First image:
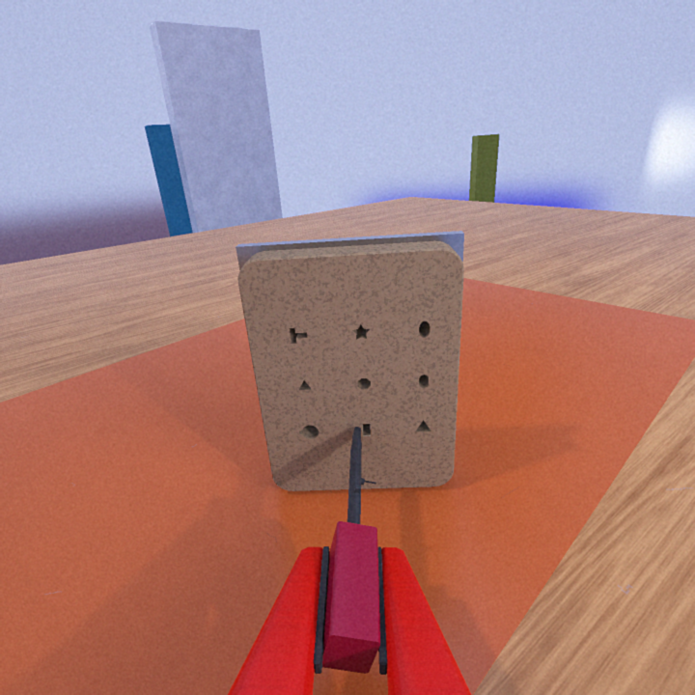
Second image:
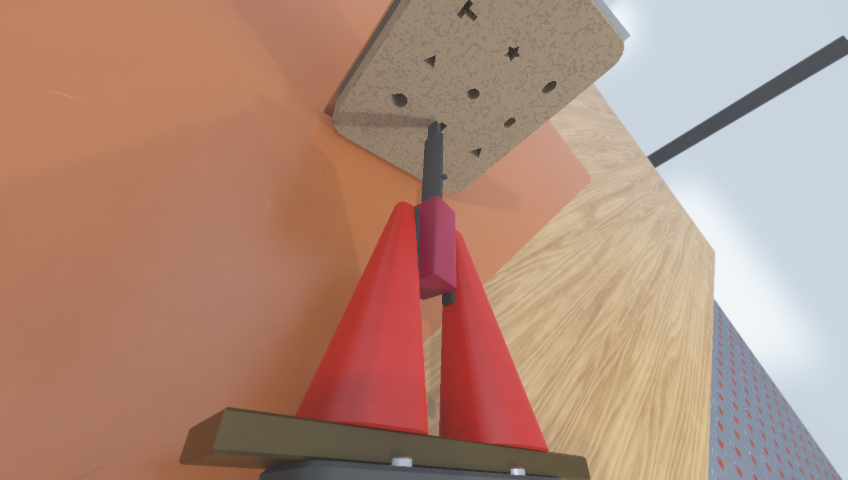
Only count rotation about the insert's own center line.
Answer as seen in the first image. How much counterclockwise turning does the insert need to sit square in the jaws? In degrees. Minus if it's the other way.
12.2
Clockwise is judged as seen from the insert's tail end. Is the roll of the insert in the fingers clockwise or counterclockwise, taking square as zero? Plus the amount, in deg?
12.2° clockwise
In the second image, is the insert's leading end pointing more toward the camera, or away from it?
Away
